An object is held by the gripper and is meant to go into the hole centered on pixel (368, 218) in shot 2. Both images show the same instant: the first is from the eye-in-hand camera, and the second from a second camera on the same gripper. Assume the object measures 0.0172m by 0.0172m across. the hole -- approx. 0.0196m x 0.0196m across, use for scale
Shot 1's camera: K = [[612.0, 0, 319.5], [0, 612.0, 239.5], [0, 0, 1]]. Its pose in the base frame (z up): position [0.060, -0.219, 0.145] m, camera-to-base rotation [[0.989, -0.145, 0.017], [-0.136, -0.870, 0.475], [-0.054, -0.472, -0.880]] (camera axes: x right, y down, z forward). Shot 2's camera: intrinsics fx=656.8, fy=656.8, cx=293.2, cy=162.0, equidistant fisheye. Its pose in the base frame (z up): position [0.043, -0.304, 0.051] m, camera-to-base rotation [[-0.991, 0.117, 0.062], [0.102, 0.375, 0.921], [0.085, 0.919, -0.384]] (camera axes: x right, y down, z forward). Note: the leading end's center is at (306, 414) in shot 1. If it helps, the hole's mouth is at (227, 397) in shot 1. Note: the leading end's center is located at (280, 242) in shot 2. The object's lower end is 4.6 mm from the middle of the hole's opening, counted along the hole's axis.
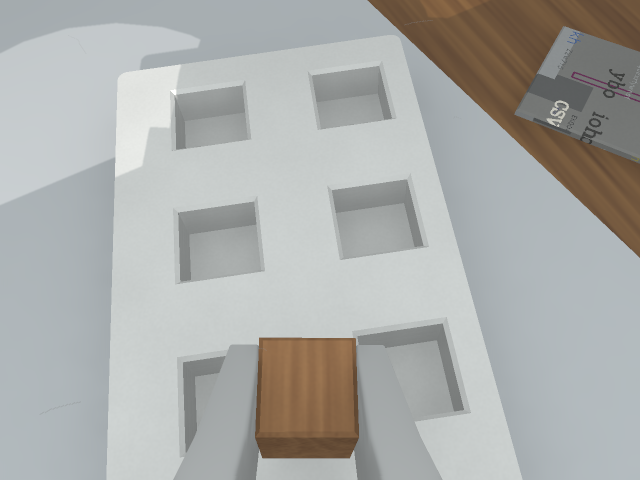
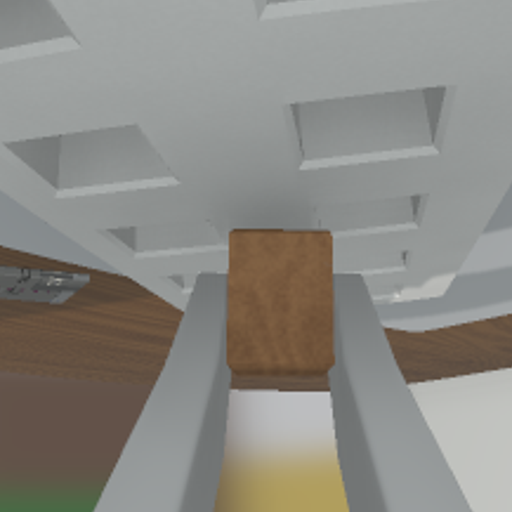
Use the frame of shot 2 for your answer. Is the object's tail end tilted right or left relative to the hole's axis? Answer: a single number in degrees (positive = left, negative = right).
5
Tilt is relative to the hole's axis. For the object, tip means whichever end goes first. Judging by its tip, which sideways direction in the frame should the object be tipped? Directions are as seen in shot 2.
Left
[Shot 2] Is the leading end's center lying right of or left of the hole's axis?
left
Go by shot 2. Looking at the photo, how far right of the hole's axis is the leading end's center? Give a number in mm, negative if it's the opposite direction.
-16.7
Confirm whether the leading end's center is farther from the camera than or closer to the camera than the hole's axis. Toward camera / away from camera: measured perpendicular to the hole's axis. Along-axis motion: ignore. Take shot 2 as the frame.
closer
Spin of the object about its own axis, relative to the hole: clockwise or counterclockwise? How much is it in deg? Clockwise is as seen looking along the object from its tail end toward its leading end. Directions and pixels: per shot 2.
7 degrees clockwise
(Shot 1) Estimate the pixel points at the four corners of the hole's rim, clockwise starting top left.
(181, 360), (268, 347), (277, 437), (184, 451)
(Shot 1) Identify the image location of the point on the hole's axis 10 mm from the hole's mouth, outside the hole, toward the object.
(218, 385)
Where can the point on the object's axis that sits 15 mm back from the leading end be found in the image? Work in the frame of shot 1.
(307, 396)
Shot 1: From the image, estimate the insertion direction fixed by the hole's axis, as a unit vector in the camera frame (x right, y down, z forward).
[0.05, 0.47, 0.88]
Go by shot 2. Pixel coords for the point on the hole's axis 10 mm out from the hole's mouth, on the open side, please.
(375, 269)
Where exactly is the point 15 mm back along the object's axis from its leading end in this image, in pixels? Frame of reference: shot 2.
(280, 324)
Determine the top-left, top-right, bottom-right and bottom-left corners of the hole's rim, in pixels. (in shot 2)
(314, 208), (423, 195), (415, 227), (321, 238)
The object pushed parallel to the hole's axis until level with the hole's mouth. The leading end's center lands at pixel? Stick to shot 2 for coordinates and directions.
(278, 217)
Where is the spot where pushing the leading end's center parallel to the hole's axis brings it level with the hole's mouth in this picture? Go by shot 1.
(308, 419)
